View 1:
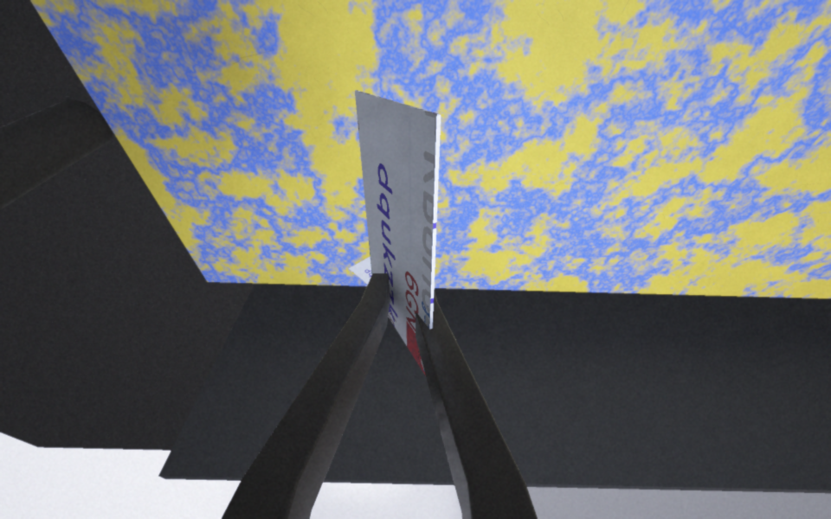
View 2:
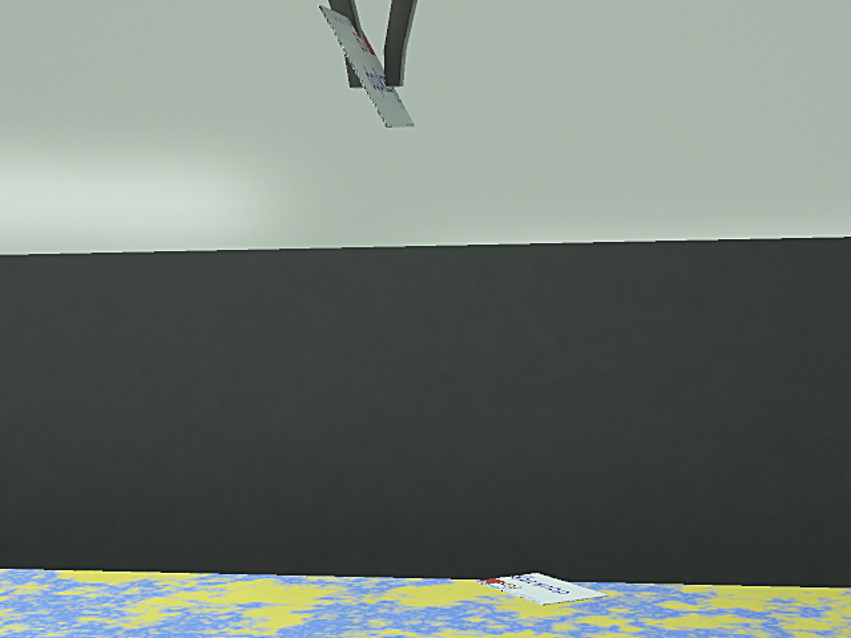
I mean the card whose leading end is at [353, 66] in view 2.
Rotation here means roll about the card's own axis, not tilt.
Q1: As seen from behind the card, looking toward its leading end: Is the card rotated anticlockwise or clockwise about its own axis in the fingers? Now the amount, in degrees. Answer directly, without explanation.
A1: 27.7 deg clockwise

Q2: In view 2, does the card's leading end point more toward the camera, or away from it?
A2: toward
